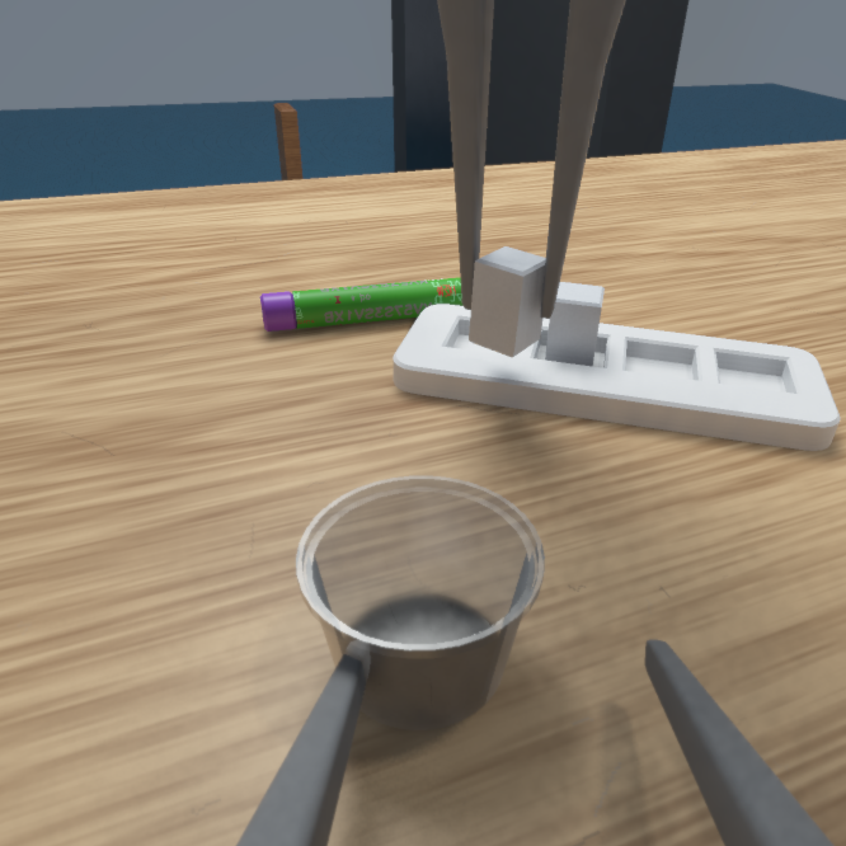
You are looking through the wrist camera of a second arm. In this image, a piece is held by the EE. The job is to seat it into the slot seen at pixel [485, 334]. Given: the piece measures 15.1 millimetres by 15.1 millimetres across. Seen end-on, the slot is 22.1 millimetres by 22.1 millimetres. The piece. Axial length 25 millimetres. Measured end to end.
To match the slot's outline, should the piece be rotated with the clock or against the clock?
against
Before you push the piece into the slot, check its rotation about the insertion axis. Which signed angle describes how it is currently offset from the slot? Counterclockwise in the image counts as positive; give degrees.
-22°
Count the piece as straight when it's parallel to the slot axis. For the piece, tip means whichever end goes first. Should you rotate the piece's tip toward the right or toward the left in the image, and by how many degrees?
Toward the right, 2°
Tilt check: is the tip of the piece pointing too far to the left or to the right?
left
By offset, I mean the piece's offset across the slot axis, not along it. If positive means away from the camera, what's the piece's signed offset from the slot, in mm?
-27 mm
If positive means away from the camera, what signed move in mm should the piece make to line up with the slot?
+27 mm
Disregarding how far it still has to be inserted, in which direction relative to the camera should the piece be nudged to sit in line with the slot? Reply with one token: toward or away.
away
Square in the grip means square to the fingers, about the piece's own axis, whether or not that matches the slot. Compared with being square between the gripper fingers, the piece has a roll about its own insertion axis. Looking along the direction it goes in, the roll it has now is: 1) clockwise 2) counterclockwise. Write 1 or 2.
1
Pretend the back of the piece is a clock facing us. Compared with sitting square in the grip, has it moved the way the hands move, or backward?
It has moved the way the hands move, 22°.
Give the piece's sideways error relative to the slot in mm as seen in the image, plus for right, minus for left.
+6 mm
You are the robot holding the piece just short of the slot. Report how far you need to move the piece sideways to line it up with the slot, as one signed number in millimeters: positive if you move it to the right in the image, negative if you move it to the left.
-6 mm
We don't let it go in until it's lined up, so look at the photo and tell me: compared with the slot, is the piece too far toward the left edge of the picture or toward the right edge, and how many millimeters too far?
Toward the right edge, 6 mm
